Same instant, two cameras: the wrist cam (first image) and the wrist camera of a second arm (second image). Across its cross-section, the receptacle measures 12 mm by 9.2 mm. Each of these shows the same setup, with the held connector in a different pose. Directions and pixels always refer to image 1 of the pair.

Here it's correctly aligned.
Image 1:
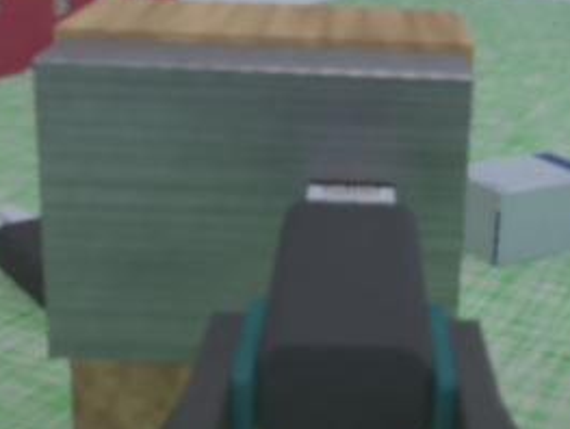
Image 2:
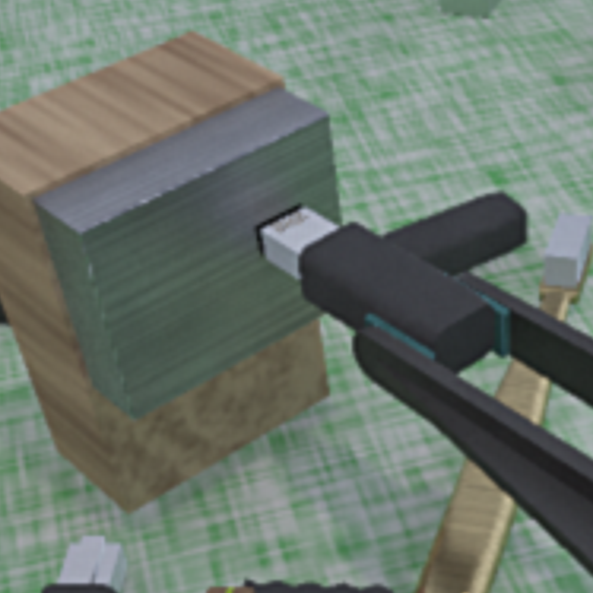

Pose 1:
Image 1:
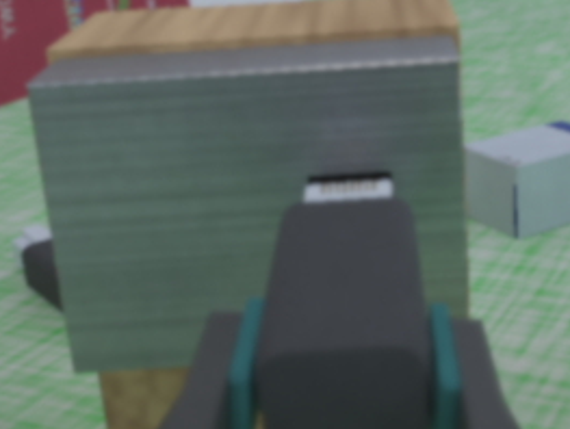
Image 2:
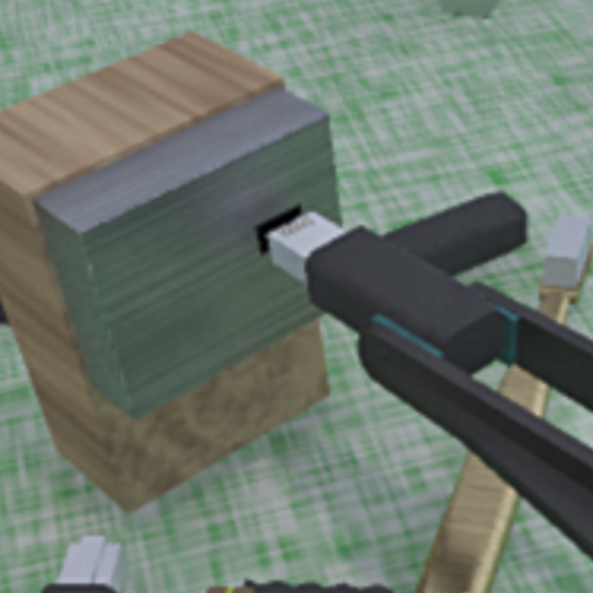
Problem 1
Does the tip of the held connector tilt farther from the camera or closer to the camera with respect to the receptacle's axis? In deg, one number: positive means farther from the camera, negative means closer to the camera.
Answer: 0
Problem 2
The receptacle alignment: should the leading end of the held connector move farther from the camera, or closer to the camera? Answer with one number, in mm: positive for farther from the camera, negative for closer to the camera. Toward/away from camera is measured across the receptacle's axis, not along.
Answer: 0
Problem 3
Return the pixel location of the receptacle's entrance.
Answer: (351, 196)
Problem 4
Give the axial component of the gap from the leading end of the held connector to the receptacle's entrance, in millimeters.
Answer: 4 mm

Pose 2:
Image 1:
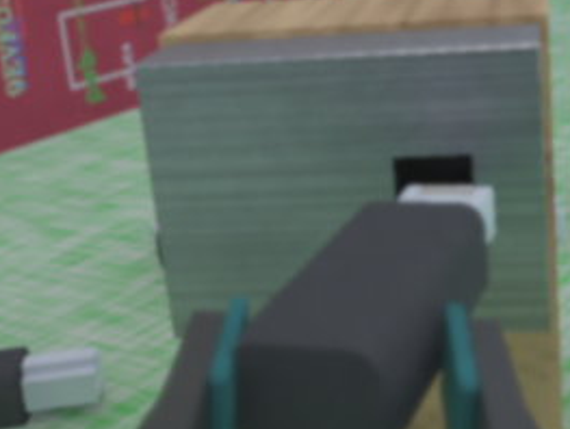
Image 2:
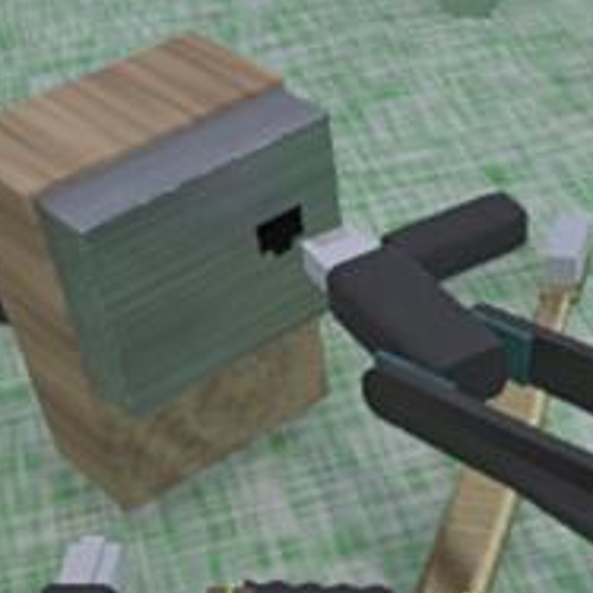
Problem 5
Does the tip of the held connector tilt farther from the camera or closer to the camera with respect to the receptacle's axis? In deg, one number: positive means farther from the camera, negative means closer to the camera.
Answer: -3
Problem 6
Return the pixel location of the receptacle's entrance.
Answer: (433, 177)
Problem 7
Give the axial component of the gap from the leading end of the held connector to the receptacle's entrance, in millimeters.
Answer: 11 mm
